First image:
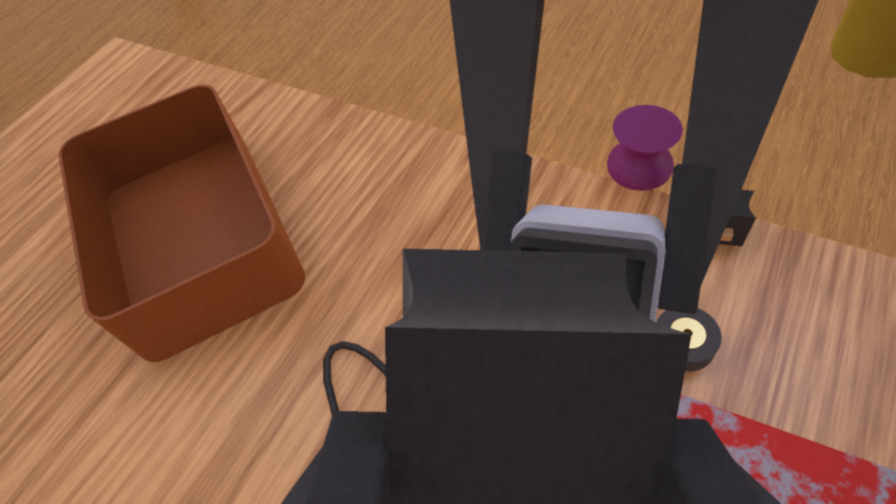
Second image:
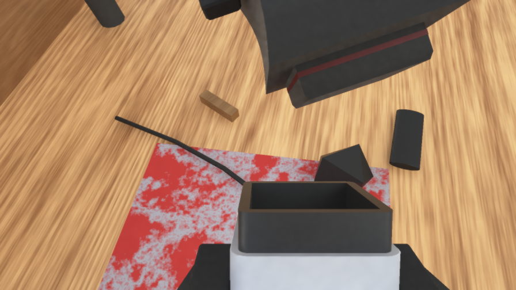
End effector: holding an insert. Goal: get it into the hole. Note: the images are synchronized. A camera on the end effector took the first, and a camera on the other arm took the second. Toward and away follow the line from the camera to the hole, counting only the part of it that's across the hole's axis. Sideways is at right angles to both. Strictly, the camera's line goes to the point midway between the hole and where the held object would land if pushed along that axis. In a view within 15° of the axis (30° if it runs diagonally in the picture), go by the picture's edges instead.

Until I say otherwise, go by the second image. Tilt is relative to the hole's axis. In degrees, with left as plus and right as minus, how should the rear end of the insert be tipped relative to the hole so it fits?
-19°
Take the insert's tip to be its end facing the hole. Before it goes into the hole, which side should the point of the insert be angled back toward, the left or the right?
It should be angled back toward the left.
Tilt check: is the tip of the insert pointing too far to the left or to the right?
right
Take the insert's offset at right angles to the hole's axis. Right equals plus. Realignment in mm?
-9.4 mm
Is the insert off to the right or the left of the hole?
It's off to the right.
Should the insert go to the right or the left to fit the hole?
It should go to the left.
